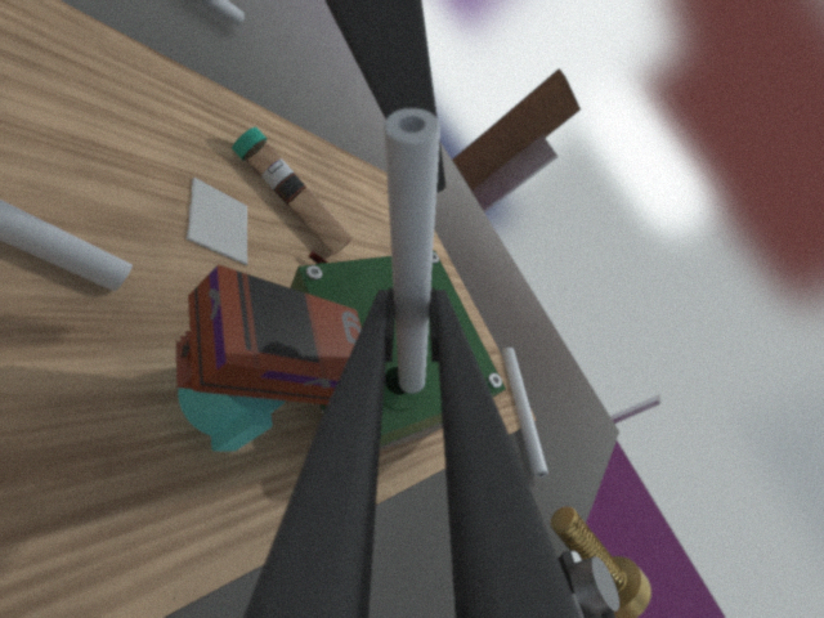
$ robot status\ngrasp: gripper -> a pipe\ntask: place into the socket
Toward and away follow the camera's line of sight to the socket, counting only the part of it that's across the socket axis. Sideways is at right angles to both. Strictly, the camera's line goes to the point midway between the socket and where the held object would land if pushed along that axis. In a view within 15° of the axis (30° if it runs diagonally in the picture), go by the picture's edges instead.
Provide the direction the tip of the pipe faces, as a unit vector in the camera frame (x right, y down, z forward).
[0.00, 0.54, 0.84]
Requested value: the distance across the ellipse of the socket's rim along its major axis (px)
30 px
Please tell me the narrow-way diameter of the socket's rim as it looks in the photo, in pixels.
25 px
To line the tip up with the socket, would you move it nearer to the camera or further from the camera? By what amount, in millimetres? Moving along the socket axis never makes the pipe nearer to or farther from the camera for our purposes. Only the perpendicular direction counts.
Nearer, 4 mm
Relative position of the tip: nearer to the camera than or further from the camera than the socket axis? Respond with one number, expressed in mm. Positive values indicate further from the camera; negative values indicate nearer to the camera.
4
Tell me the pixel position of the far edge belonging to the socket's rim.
[407, 372]
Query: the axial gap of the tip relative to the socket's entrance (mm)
2 mm
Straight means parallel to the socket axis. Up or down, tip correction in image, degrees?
Up 17.8°
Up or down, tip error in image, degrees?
Down 17.8°
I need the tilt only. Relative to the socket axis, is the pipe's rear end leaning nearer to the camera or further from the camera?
Nearer
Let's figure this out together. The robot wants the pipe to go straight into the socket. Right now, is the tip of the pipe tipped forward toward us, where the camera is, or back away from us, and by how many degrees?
Back away from us, 16.4 degrees.
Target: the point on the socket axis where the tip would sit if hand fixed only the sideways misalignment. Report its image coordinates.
[400, 378]
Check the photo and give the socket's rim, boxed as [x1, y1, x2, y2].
[384, 367, 411, 394]
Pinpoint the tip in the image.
[412, 381]
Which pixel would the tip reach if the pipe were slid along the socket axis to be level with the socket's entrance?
[409, 383]
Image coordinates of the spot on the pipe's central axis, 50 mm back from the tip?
[412, 319]
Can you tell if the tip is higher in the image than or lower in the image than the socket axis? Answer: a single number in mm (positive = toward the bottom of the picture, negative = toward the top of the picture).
4
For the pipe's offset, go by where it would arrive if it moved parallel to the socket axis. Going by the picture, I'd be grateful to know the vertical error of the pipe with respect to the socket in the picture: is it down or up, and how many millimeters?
Down, 4 mm
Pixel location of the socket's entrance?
[397, 380]
